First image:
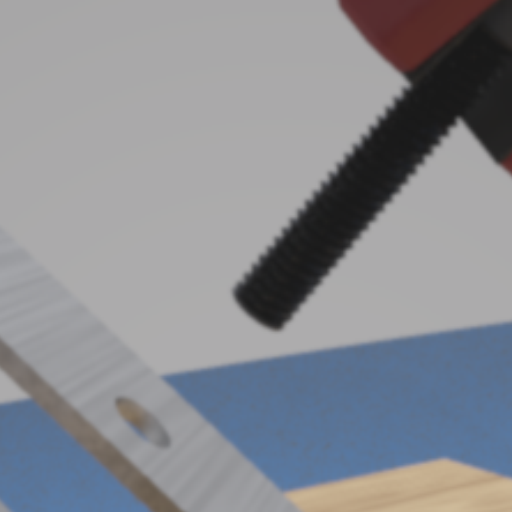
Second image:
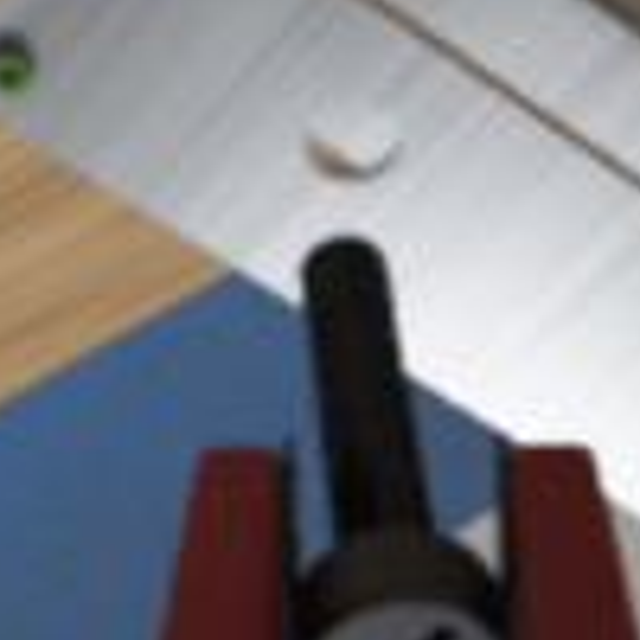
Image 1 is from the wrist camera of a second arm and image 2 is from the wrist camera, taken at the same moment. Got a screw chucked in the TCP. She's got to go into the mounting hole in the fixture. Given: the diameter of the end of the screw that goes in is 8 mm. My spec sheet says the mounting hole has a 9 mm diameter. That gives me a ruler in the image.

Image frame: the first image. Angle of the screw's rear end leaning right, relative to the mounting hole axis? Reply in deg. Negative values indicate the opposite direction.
-3

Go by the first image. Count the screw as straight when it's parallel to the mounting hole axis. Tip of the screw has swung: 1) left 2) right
2

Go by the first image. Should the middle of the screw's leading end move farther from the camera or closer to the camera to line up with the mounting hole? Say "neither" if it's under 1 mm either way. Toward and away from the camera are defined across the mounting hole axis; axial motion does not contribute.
neither

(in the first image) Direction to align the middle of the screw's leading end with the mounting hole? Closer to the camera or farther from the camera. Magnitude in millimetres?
Farther, 0.1 mm

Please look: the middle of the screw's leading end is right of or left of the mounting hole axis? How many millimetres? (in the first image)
Right, 0.9 mm

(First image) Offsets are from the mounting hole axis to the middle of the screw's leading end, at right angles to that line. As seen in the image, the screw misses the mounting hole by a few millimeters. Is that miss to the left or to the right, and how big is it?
To the right, 0.9 mm

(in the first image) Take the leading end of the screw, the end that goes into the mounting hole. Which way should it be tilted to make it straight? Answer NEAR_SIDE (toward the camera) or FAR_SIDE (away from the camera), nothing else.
NEAR_SIDE

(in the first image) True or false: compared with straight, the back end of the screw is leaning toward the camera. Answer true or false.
true

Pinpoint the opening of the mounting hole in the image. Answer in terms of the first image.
[143, 422]

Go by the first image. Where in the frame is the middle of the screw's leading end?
[256, 310]

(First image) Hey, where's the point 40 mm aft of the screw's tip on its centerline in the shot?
[477, 52]

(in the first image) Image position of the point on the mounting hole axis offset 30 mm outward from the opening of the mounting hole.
[306, 244]

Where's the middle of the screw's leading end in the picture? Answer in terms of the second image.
[343, 269]

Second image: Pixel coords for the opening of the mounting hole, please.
[352, 143]

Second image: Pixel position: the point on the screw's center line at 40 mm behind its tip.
[390, 578]

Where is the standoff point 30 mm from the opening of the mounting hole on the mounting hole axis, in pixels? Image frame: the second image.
[351, 348]

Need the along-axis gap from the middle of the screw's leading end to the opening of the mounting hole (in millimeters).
20.1 mm

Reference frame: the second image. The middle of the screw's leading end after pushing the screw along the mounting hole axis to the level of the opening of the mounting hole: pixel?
[345, 137]

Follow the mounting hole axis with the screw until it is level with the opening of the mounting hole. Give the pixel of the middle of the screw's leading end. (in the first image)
[148, 427]

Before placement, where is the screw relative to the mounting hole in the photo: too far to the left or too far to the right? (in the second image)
It's too far to the left.

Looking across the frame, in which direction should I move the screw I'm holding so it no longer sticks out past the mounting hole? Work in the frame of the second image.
To the right.
